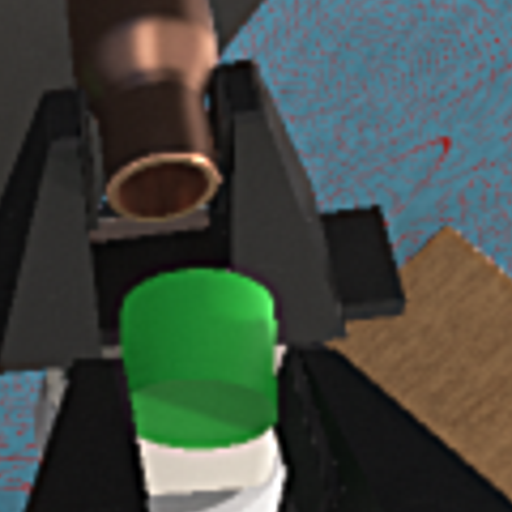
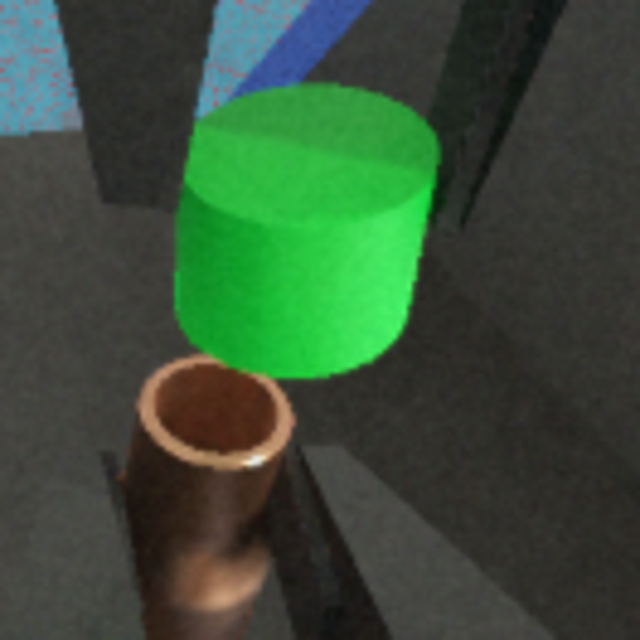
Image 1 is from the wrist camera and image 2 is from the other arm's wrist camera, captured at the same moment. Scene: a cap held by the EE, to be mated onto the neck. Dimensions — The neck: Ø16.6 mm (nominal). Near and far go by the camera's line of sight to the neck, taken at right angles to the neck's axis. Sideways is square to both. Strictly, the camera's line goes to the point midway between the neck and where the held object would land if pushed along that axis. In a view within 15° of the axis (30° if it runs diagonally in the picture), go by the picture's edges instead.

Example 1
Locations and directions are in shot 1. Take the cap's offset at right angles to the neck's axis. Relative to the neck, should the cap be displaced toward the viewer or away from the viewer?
Toward the viewer

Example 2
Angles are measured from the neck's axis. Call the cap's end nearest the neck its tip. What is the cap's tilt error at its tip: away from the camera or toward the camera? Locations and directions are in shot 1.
The tip is off by 3.5° away from the camera.

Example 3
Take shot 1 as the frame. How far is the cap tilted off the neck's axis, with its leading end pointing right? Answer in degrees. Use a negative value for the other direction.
+7.1

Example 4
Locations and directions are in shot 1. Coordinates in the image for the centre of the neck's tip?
(162, 190)

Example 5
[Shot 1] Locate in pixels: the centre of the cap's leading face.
(196, 309)

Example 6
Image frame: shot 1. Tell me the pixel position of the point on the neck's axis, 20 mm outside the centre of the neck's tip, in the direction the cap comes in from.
(178, 304)

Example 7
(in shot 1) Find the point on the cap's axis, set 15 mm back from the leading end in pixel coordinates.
(196, 400)

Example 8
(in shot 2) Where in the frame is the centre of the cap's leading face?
(287, 304)

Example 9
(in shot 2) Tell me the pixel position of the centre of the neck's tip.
(215, 407)

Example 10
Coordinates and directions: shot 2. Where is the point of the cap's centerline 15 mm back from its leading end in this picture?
(302, 175)

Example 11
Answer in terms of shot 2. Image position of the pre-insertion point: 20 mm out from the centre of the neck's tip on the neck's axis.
(253, 272)

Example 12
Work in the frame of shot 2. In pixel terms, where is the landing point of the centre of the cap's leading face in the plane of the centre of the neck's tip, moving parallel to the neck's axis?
(246, 432)

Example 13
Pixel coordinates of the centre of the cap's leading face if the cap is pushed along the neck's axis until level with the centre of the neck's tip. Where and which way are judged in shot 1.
(180, 203)

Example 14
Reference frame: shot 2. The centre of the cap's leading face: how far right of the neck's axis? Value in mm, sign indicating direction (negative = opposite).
+4
